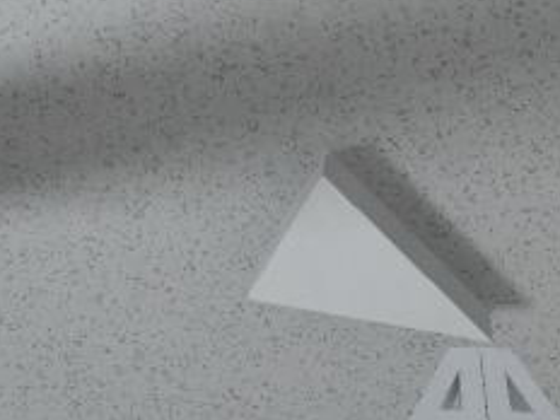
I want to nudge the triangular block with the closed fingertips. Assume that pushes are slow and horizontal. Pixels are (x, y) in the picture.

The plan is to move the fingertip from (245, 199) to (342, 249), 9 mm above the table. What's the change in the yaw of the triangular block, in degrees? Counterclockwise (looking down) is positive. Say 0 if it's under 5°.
0
